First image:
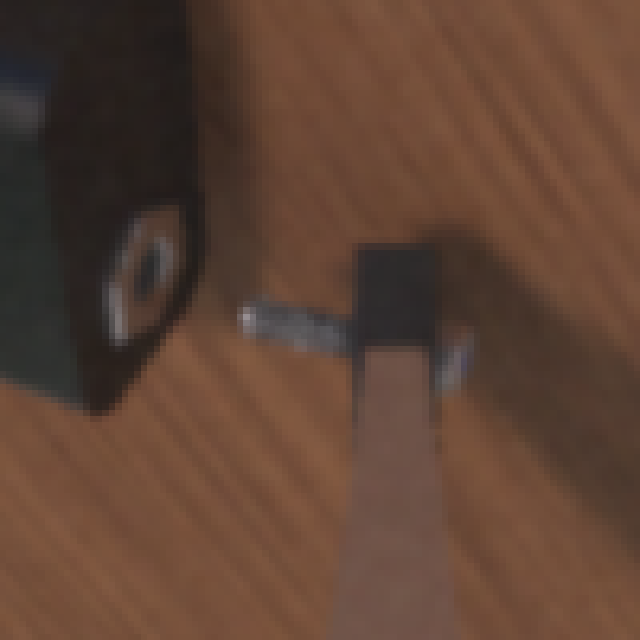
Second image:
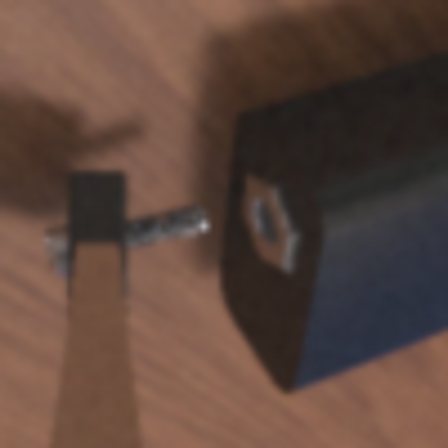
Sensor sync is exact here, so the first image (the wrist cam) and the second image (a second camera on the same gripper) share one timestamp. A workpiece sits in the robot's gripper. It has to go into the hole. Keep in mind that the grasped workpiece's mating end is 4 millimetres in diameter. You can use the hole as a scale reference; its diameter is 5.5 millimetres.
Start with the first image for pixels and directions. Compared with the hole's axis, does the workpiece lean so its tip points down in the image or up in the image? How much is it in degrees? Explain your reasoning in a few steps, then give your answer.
Tip at (249, 316)
10 mm back along its center line: (356, 338)
If it were straight, that would be at (351, 351)
The difference has a component of 13.9 px up in the image
At about 11.43 px/mm, that's 13.9 / 11.43 = 1.2 mm
Its rear end leans asin(1.2 / 10) = 7° that way, so its tip points down in the image
Answer: 7° down
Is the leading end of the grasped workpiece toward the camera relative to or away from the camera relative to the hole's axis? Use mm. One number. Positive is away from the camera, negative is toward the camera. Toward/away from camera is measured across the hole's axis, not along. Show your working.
The first image: tip at (249, 316), hole at (151, 273)
The second image: tip at (200, 217), hole at (265, 223)
Let g be the gap along the axis, d the offset away from the first image's camera, and s the offset downward in the first image
s ≈ 0.8 mm
In the first image it looks 9.5 mm out along the axis: 0.91 g + 0.41 d = 9.5
In the second image it looks -3.3 mm across the axis (down is positive): -0.98 d + 0.21 s = -3.3
Solving: g = 8.8 mm, d = 3.5 mm
Answer: 3.5
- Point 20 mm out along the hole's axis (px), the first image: (354, 342)
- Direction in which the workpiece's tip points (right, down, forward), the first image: [-0.95, -0.19, 0.23]
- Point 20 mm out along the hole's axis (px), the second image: (125, 270)
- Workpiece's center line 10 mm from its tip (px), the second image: (125, 235)
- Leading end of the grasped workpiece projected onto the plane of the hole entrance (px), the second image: (261, 197)
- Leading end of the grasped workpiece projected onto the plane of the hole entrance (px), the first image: (163, 286)
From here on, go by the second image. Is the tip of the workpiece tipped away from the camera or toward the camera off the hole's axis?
Toward
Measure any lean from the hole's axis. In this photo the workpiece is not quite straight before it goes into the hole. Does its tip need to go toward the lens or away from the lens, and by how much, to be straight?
Away from the lens, 6°
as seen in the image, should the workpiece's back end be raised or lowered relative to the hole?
it should be lowered.
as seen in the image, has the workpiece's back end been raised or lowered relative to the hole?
it's been raised.
